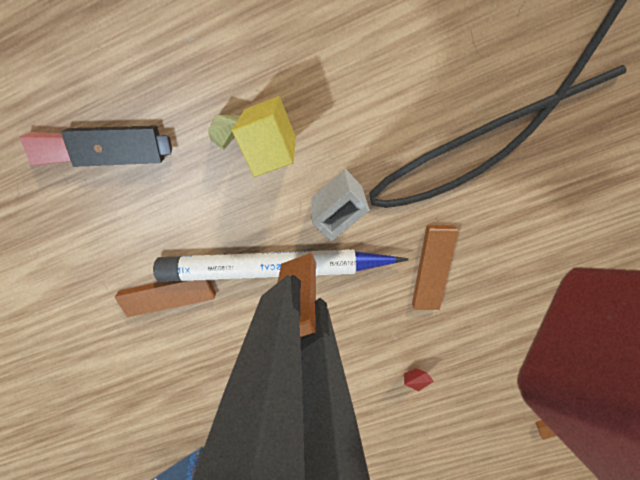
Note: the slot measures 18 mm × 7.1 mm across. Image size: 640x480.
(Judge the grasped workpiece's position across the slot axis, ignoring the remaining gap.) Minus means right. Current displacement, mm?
22.6 mm
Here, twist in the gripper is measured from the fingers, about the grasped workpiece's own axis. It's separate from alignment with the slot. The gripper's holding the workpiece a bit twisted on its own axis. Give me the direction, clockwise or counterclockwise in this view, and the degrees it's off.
Clockwise, 21°
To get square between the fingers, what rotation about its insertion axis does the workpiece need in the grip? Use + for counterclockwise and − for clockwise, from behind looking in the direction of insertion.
21°
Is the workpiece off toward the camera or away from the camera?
away from the camera
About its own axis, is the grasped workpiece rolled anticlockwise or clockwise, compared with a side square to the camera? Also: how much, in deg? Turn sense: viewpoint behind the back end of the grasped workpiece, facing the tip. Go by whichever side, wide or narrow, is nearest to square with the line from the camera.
anticlockwise, 28°
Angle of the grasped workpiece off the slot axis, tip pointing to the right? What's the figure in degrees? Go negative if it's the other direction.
1
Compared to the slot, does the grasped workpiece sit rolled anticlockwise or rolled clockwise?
clockwise
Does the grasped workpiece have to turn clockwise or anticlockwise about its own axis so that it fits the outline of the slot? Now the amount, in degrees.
anticlockwise, 21°
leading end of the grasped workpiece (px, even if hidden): (298, 262)
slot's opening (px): (340, 217)
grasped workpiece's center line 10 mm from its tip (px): (297, 271)
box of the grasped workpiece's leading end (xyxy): [282, 253, 314, 270]
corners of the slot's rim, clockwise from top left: (322, 223), (349, 200), (359, 210), (331, 232)
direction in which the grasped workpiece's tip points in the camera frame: [0.00, -0.41, 0.91]
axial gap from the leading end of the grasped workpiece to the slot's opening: 3.0 mm
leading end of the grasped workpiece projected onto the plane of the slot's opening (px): (298, 259)
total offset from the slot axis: 32.3 mm
